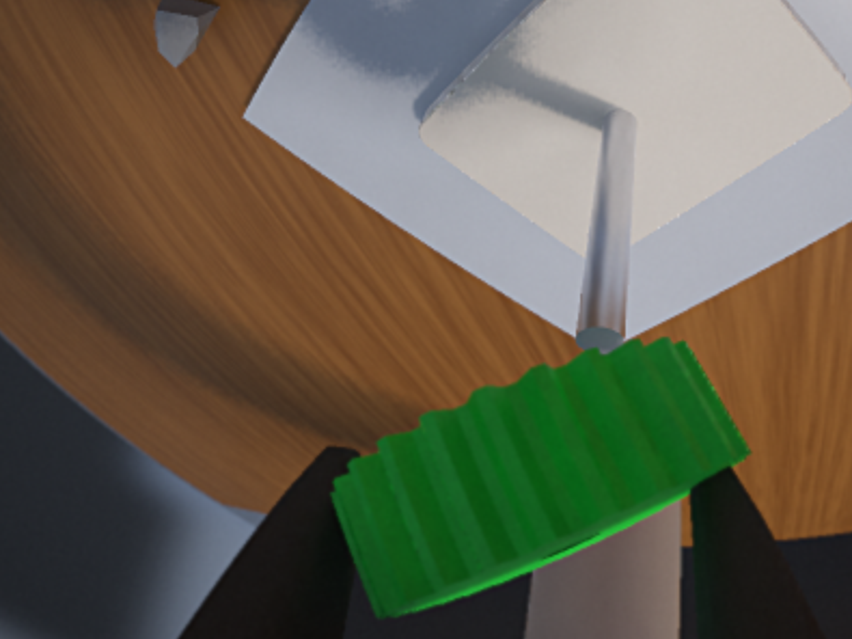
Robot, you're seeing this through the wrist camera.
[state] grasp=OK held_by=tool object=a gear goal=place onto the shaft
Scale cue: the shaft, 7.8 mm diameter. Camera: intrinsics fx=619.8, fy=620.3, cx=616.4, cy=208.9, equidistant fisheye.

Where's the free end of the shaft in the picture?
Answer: (599, 341)
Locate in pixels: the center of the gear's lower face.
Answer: (519, 439)
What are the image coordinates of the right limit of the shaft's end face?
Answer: (624, 344)
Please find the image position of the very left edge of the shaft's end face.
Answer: (575, 338)
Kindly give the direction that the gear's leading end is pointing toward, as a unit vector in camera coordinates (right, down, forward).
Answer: [-0.45, -0.76, 0.47]
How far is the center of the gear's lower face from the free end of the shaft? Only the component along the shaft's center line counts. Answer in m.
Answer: 0.0223 m
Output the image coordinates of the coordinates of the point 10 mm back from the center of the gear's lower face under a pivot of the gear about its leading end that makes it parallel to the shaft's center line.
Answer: (507, 513)
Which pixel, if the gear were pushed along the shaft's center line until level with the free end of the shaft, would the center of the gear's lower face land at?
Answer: (542, 300)
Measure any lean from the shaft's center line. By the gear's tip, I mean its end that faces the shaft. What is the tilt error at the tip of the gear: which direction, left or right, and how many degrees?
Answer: Left, 31°
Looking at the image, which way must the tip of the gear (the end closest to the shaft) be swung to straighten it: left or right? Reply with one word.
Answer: right
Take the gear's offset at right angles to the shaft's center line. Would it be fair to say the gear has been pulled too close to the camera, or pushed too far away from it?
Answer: pulled
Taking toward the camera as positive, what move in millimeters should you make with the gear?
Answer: -8.5 mm
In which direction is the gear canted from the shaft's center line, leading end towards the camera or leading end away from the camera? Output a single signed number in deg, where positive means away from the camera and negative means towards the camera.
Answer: -10
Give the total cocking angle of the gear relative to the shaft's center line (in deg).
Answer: 33°
